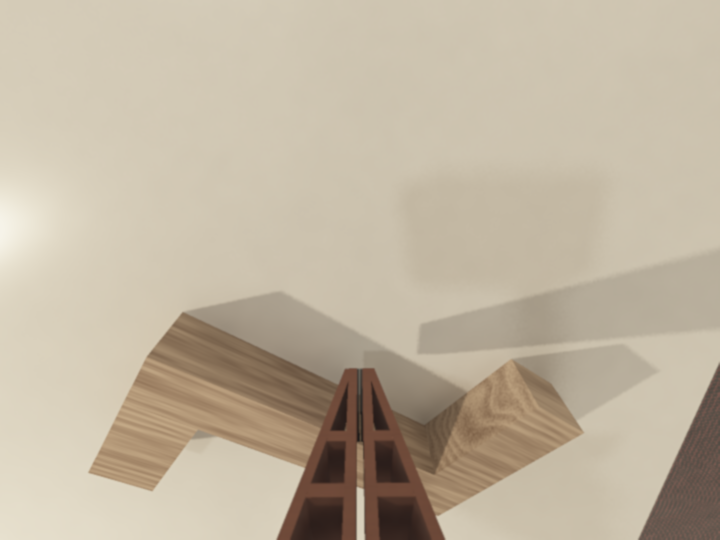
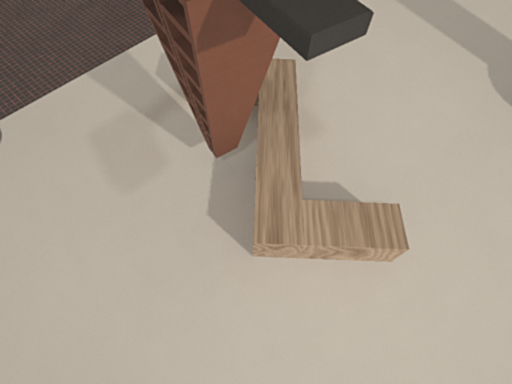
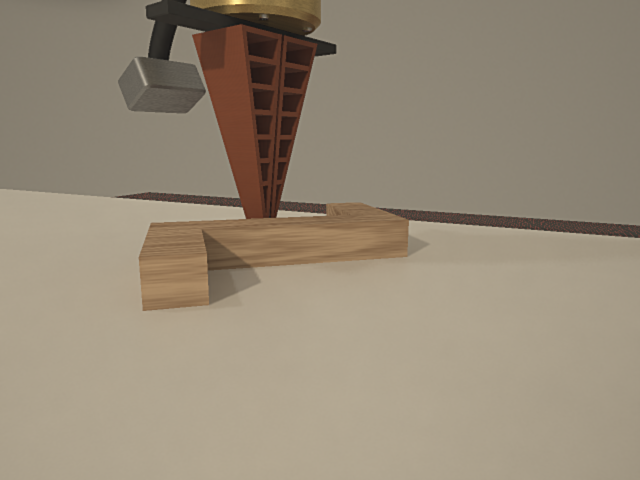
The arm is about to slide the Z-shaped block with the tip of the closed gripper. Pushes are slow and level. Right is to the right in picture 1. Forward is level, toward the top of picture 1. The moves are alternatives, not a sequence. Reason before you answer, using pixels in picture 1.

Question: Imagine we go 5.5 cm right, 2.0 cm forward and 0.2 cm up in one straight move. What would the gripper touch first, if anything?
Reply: Path of the gripper's tip: [359, 383] to [538, 342]
Height above the table: 1.5 cm to 1.7 cm
Nothing is in the way.
Answer: Nothing

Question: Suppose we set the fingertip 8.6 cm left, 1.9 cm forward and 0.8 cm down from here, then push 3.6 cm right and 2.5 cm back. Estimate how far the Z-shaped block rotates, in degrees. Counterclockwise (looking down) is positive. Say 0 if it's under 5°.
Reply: Center of mass: [326, 427]
Path: [99, 326] to [225, 377]
Looking along the push, its line passes 0.1 cm left of the center of mass.
That leaves almost no lever to turn it.
Answer: 0
